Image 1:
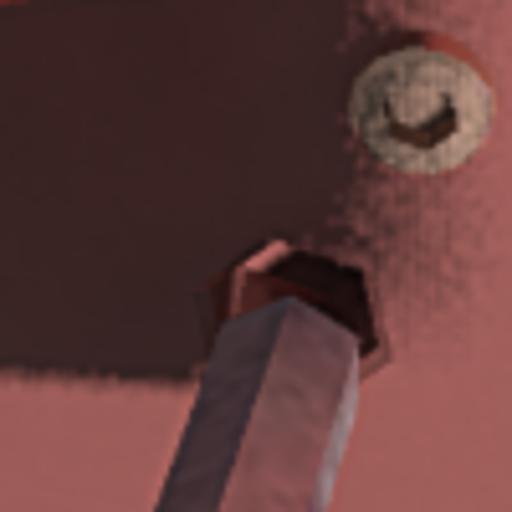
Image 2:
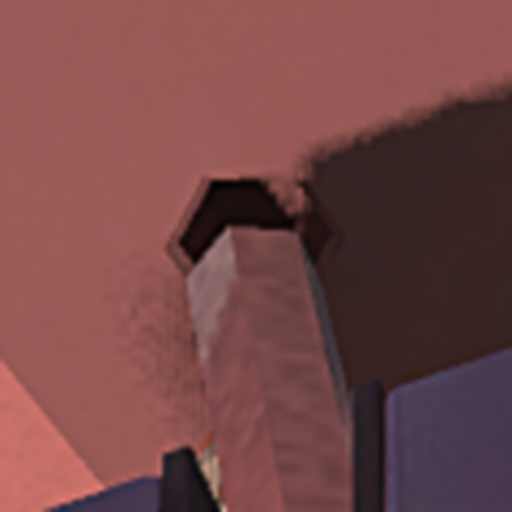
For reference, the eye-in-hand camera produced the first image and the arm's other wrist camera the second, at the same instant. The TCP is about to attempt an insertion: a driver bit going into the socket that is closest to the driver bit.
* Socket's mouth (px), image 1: (293, 326)
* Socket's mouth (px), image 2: (255, 243)
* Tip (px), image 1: (291, 359)

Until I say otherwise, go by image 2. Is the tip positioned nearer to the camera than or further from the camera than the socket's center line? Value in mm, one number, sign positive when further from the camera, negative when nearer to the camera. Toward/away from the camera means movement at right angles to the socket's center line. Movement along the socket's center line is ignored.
0.3

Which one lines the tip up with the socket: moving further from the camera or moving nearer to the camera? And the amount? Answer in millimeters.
0.3 mm nearer
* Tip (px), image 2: (253, 278)
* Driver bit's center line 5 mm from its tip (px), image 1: (264, 440)
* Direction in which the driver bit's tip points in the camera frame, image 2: [-0.12, -0.30, 0.95]

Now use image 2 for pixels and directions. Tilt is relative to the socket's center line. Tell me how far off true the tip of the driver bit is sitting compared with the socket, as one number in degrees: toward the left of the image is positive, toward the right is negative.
5.1°

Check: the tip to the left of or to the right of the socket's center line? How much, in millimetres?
0.1 mm left
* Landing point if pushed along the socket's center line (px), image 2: (252, 249)
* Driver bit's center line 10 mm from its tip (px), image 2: (280, 410)
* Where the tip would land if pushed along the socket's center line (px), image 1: (298, 321)

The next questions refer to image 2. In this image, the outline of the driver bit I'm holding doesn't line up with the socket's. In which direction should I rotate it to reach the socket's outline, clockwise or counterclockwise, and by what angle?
Counterclockwise, 12.1°.

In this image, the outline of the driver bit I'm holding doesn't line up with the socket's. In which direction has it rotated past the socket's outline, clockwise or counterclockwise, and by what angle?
Clockwise, 12.1°.
